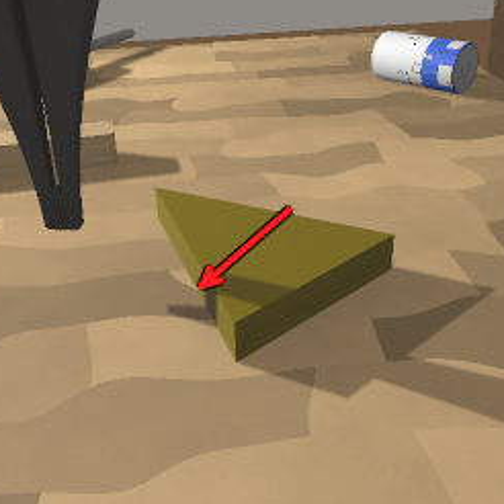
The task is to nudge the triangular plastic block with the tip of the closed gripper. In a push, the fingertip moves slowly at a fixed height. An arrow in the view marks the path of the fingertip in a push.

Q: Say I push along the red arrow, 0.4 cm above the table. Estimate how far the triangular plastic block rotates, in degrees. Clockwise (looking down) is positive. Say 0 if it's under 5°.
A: -43
